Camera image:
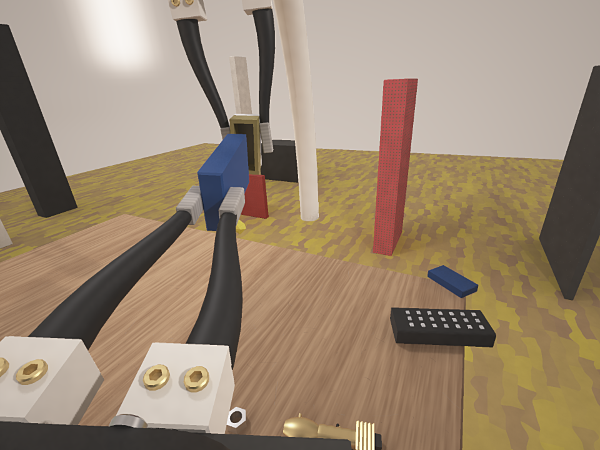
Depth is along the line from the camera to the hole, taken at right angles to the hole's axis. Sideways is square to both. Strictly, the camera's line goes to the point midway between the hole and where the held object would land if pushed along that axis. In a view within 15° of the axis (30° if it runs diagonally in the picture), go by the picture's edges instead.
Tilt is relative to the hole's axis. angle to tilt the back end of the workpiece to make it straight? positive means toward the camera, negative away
+6°

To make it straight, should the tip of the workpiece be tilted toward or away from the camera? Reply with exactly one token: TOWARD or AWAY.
AWAY

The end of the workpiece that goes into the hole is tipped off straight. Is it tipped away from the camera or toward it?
toward
